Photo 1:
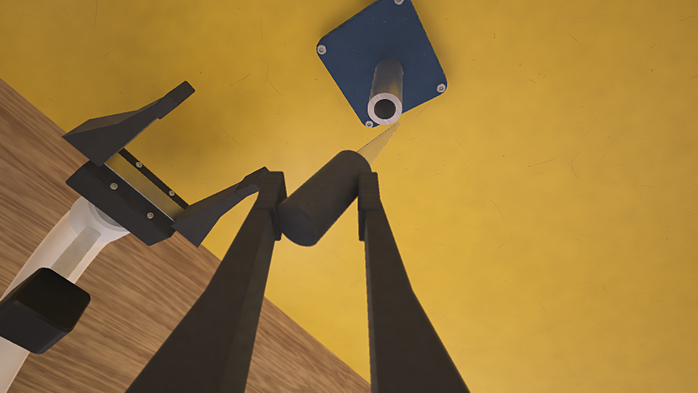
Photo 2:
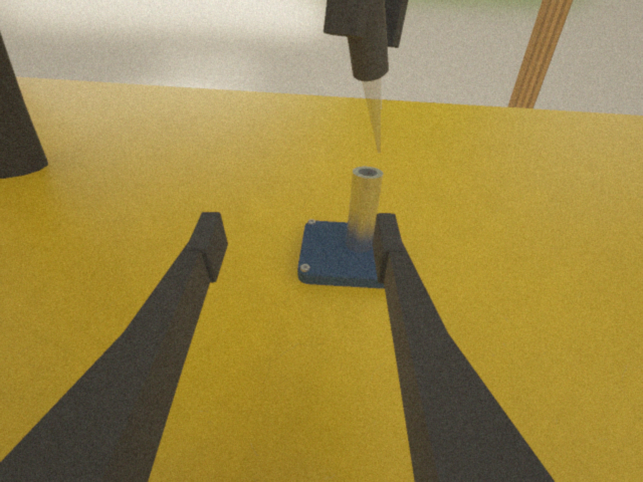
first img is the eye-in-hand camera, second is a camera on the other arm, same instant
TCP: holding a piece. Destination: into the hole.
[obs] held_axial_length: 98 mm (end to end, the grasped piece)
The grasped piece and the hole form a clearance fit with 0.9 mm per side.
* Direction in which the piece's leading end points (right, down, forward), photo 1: [0.49, -0.53, 0.69]
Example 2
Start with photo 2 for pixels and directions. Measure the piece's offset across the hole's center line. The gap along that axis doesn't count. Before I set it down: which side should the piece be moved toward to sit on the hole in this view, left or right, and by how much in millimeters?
Left, 6 millimeters
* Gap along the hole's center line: 12 mm
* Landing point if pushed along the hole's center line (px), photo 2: (376, 169)
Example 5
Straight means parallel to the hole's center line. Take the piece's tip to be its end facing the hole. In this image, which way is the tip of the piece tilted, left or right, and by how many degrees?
Right, 11 degrees
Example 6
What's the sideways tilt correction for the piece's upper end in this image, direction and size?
Right, 11°
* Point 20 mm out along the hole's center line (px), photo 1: (382, 125)
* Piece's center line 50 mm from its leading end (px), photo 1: (357, 165)
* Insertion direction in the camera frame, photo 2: [-0.05, 0.83, 0.55]
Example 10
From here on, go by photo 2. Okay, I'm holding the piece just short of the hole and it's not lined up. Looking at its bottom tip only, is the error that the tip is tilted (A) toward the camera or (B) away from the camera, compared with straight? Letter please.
B
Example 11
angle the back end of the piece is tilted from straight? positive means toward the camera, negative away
+19°
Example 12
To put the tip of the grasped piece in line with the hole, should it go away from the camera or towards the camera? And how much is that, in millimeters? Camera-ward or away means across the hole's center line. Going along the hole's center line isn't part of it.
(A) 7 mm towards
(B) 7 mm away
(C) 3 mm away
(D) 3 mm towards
A
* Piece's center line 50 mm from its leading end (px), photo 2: (371, 79)
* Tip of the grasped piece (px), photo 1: (398, 123)
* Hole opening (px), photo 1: (384, 109)
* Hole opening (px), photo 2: (367, 172)
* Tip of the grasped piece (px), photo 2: (379, 152)
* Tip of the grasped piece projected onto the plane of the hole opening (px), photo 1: (398, 114)
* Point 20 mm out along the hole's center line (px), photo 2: (371, 142)
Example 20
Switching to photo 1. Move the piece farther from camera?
No
